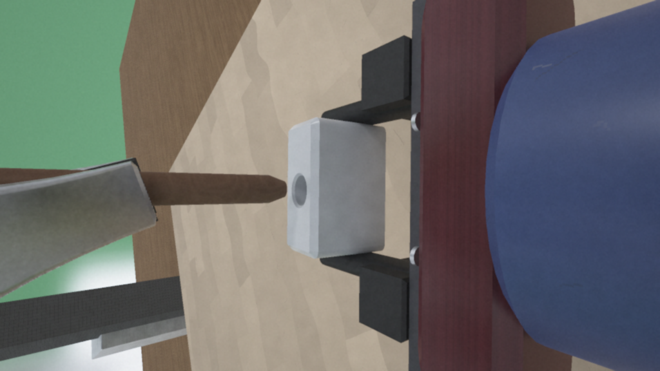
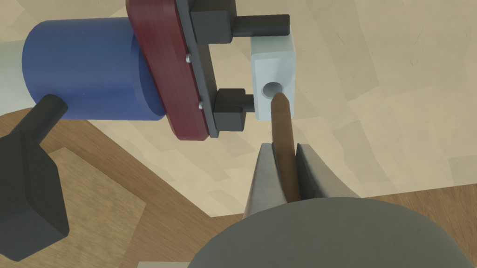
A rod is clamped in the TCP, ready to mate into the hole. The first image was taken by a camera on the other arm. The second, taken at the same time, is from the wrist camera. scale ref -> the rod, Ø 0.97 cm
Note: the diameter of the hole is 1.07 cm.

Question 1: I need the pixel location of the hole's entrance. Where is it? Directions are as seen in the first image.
[298, 190]

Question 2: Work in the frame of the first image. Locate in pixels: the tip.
[283, 189]

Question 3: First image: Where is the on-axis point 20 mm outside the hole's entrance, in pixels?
[241, 190]

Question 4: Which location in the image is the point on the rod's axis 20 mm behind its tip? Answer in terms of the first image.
[225, 188]

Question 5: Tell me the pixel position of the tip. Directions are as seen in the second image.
[279, 96]

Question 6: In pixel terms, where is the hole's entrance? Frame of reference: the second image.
[272, 90]

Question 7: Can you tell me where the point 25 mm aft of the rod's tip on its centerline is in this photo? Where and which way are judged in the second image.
[282, 131]

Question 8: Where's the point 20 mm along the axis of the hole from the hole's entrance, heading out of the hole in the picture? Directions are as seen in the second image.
[275, 117]

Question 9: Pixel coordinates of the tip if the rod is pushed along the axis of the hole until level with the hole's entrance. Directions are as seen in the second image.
[278, 91]

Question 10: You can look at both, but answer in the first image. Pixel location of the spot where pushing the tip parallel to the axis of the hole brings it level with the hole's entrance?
[295, 189]

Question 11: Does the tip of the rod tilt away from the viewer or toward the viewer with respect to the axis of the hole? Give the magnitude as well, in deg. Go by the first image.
1° away

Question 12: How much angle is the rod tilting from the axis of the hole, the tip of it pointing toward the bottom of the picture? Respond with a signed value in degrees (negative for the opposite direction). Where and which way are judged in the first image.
0

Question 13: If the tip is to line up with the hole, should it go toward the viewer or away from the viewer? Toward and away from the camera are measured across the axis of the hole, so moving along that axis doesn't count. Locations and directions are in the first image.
Toward
